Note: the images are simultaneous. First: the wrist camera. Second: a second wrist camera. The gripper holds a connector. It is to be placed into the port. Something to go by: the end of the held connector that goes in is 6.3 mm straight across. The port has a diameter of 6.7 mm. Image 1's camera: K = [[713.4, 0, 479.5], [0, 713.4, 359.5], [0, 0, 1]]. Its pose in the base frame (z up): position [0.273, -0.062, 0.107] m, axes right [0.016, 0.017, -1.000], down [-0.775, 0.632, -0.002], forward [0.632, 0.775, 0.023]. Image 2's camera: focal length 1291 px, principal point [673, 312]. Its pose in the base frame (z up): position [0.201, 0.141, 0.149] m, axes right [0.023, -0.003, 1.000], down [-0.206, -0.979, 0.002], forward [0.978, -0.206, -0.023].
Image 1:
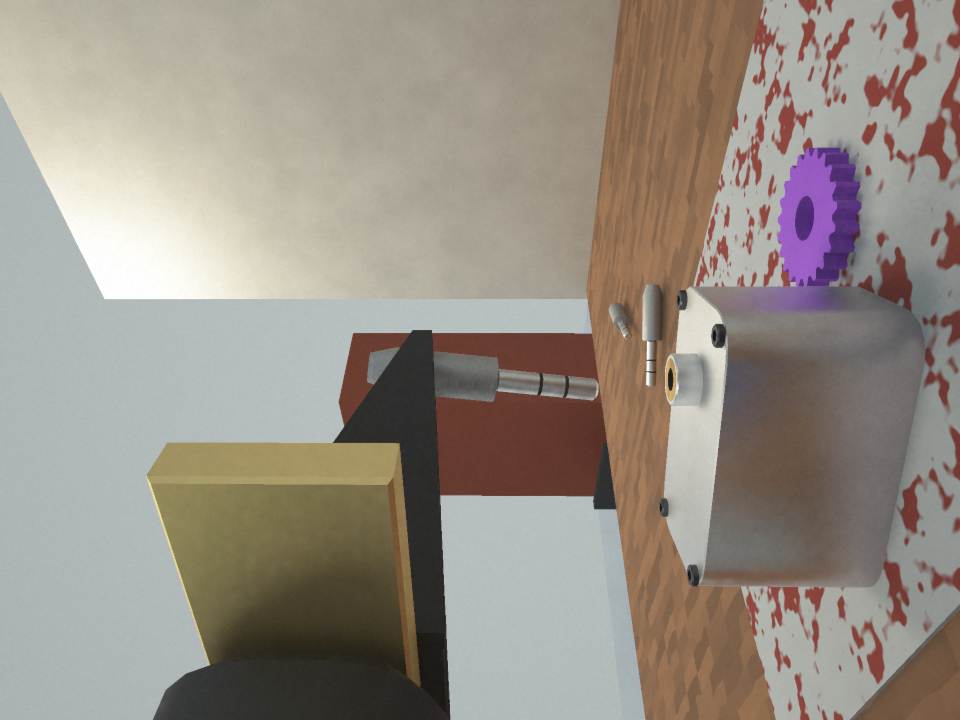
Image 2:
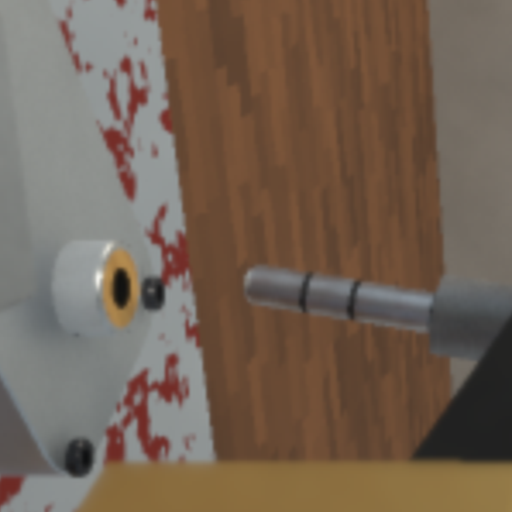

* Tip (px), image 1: [596, 389]
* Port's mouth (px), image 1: [670, 379]
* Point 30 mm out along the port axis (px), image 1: [567, 379]
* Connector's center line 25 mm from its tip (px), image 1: [511, 381]
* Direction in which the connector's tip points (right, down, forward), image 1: [0.99, 0.10, 0.11]
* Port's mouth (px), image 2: [121, 288]
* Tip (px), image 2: [249, 282]
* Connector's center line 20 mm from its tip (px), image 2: [375, 303]
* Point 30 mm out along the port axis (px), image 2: [308, 288]
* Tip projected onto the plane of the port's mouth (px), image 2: [112, 282]
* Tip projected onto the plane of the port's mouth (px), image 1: [671, 390]
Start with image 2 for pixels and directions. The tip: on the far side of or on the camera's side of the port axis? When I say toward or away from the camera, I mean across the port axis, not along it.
Camera's side
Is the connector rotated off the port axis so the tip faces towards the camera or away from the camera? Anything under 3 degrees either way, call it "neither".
neither
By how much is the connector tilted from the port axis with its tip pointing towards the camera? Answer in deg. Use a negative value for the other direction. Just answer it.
+1
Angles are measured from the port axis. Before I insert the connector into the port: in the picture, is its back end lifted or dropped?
Dropped
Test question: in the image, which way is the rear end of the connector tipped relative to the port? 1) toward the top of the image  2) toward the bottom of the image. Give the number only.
2
